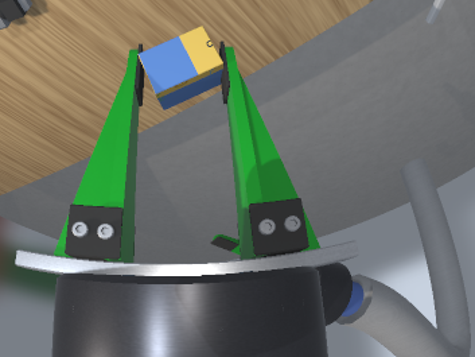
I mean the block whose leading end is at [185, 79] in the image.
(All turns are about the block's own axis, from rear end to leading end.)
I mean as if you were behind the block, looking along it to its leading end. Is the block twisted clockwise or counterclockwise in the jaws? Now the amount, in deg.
23 deg counterclockwise

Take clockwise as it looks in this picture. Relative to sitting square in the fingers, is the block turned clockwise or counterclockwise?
counterclockwise

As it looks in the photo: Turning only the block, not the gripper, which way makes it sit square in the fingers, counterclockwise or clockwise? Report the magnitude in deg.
23 deg clockwise

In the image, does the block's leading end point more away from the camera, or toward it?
away
